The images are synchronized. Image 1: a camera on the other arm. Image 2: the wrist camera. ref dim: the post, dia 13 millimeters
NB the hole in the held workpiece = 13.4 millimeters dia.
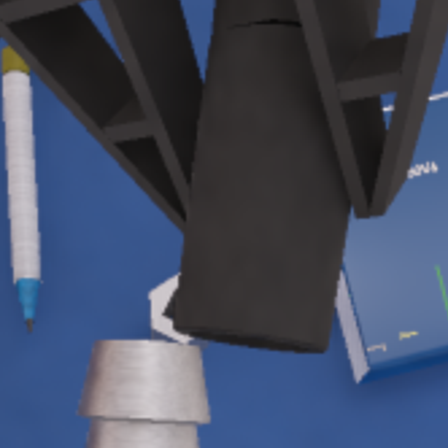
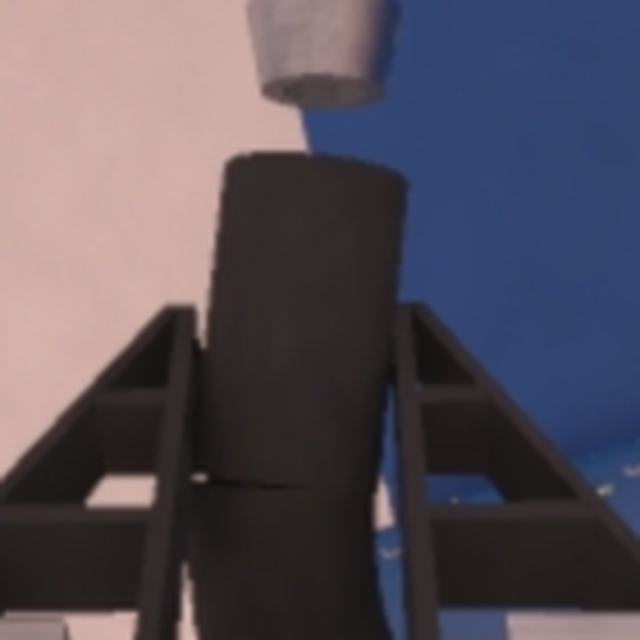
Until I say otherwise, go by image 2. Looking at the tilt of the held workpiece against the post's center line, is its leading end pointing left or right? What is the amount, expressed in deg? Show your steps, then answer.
Leading end at [316, 172]
20 mm back along its center line: [294, 385]
If it were straight, that would be at [311, 386]
The difference has a component of 17.0 px left
At about 10.98 px/mm, that's 17.0 / 10.98 = 1.5 mm
Its back end leans asin(1.5 / 20) = 4° that way, so its leading end points right
Answer: right, 4°

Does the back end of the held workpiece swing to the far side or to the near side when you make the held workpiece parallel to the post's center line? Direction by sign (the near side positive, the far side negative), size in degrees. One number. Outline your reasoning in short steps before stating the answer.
If it were straight, the held workpiece would be seen about 76° from end-on
It's seen about 78° from end-on
Its back end leans 78 - 76 = 2° to the far side, so its leading end points to the near side
Answer: +2

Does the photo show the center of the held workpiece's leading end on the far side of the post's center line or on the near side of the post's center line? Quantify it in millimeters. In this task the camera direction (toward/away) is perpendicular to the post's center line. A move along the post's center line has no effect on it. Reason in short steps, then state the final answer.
Image 2: leading end at [316, 172], post at [322, 92]
Image 1: leading end at [249, 342], post at [147, 345]
Let g be the gap along the axis, d the offset away from image 2's camera, and s the offset to the right in image 2
s ≈ -0.4 mm
In image 2 it looks 7.4 mm out along the axis: 0.96 g + 0.29 d = 7.4
In image 1 it looks 11.3 mm across the axis (right is positive): 0.6 d - 0.8 s = 11.3
Solving: g = 2.2 mm, d = 18.3 mm
Answer: far side, 18.3 mm

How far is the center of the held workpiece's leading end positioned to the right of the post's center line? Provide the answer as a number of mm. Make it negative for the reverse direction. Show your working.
Leading end at [316, 172], post at [322, 92]
Gap along the axis ≈ 2.1 mm
Pushed straight on, it lands at [317, 149]
Its miss has a component of 4.0 px left
Scale that way ≈ 11.44 px/mm
Offset = 4.0 / 11.44 = 0.3 mm
Answer: -0.3
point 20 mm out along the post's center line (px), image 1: [157, 119]
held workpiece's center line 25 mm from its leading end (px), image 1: [285, 98]
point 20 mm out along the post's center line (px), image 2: [316, 339]
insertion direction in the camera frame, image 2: [0.02, -0.98, 0.20]
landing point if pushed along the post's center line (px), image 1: [248, 361]

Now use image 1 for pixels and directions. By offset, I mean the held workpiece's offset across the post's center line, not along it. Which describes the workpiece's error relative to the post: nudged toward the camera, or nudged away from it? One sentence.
It's nudged away from the camera.

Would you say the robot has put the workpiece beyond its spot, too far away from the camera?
Yes
